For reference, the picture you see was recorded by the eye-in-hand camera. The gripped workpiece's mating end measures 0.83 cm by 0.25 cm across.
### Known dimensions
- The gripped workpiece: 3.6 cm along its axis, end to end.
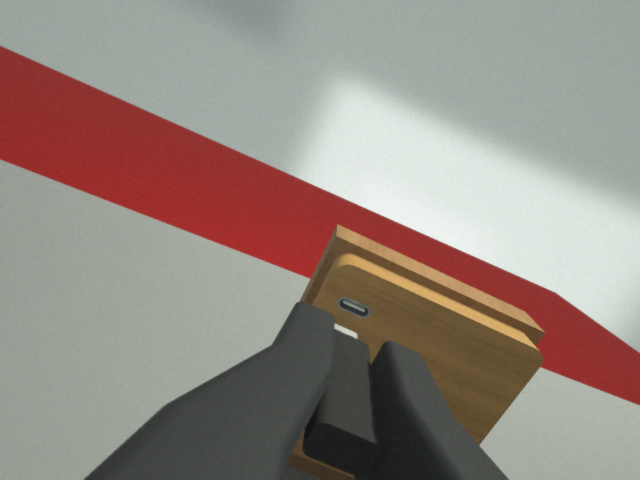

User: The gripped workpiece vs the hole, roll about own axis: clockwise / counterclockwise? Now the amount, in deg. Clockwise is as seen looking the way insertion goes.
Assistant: 0 deg
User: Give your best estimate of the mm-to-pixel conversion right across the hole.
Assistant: 3.6
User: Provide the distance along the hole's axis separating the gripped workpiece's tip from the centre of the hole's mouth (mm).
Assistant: 11.0 mm
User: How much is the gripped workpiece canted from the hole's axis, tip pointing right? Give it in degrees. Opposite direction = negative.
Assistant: 0
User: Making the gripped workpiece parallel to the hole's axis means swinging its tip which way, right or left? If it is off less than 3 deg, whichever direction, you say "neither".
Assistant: neither
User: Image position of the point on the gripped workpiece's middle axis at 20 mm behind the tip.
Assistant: [341, 383]
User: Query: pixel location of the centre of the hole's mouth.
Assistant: [354, 307]
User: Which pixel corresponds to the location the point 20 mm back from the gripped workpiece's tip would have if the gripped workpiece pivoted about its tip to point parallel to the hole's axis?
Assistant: [341, 383]
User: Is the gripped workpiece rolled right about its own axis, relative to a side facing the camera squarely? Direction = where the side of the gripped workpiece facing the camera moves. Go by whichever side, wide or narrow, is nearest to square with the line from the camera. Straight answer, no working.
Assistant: yes
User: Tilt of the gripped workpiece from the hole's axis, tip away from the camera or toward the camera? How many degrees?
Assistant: 0 deg
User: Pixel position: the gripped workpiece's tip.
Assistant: [342, 331]
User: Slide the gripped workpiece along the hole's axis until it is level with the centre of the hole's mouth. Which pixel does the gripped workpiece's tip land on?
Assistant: [342, 310]
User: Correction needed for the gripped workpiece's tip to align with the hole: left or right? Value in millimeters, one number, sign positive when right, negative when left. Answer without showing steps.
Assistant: 3.1
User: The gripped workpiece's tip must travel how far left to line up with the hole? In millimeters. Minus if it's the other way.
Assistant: -3.1
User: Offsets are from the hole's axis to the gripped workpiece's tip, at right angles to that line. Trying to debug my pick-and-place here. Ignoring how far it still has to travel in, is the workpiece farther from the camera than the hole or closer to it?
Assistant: Farther
